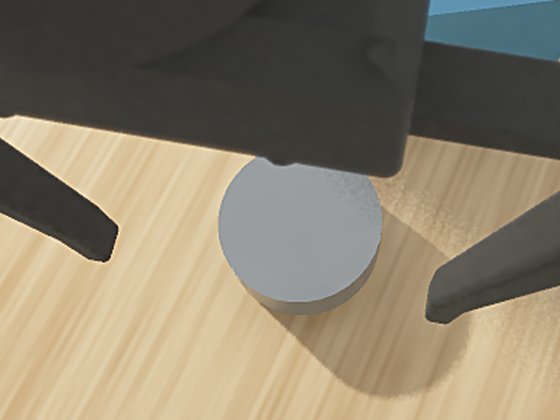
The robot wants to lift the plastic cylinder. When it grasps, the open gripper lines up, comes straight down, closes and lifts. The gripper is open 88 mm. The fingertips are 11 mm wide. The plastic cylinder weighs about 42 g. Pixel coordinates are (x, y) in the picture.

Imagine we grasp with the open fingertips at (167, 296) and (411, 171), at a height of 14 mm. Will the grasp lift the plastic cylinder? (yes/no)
yes
